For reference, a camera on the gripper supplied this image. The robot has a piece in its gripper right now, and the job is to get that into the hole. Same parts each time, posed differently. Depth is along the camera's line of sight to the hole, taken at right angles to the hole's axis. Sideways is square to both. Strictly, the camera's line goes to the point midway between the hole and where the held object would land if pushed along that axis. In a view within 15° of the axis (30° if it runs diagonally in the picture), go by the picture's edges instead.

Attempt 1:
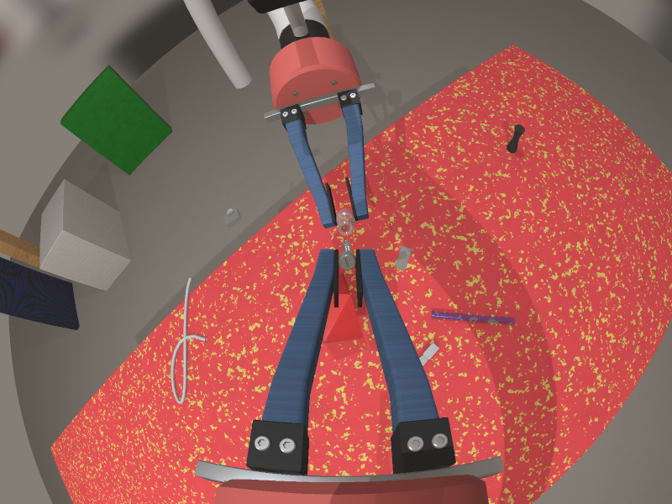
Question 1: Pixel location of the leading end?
(346, 244)
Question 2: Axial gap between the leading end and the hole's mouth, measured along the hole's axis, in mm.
21.9 mm

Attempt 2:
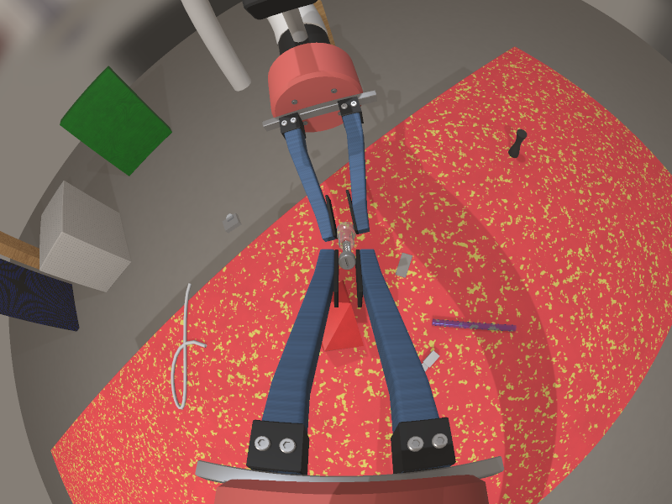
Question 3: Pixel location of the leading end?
(346, 244)
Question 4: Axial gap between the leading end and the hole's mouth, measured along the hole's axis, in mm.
13.7 mm

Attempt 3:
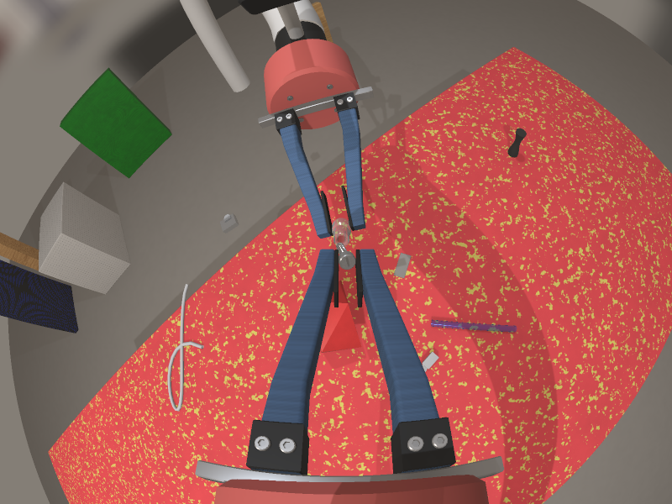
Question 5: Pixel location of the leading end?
(339, 245)
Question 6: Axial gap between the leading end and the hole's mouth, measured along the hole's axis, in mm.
11.3 mm

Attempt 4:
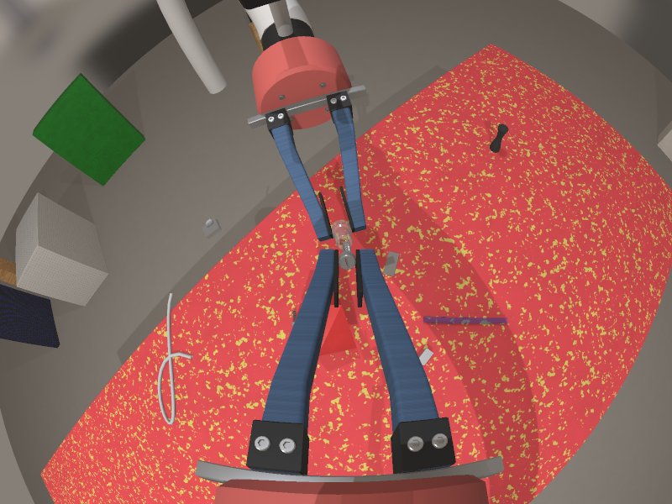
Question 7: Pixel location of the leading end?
(346, 244)
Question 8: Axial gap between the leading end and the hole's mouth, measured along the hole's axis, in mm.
6.0 mm

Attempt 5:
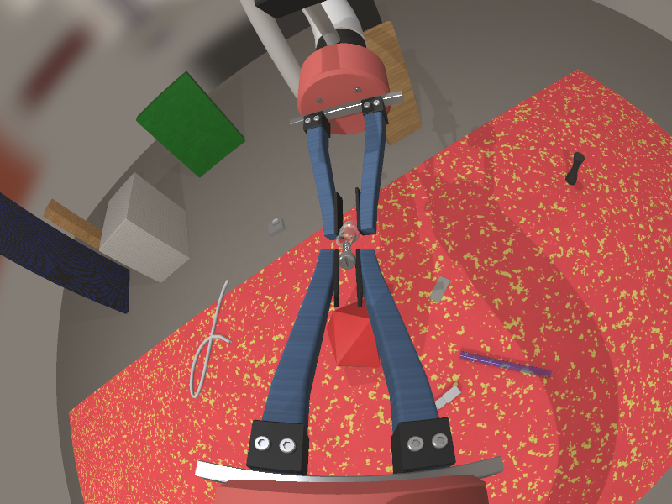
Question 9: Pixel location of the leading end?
(346, 244)
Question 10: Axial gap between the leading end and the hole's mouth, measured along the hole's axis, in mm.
1.4 mm

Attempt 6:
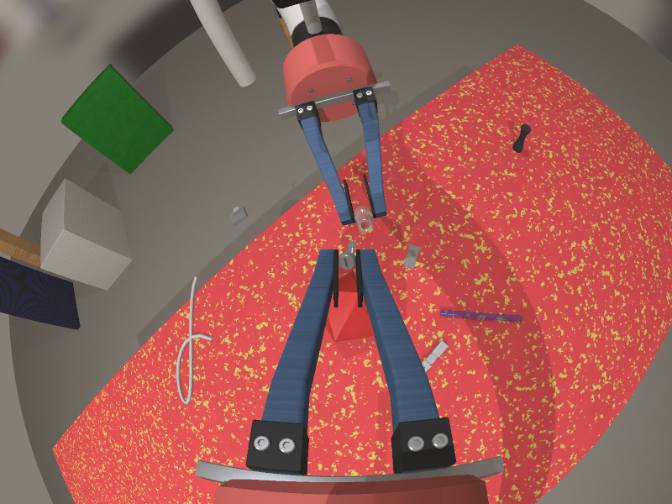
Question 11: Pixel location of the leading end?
(352, 244)
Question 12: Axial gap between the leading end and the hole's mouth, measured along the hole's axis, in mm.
22.3 mm

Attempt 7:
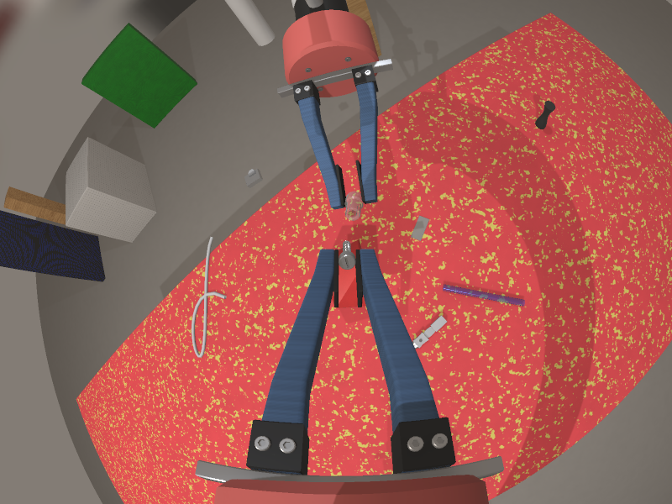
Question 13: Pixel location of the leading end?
(346, 244)
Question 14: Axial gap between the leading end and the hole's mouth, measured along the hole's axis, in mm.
30.3 mm

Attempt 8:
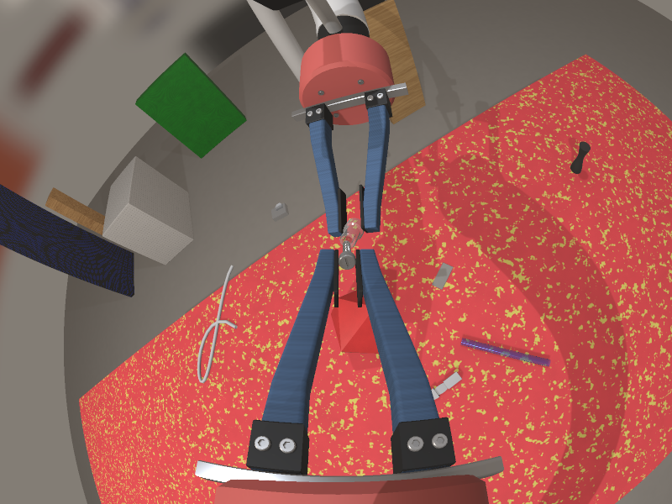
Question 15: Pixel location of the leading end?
(346, 244)
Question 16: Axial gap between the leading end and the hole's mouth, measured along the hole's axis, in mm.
3.9 mm
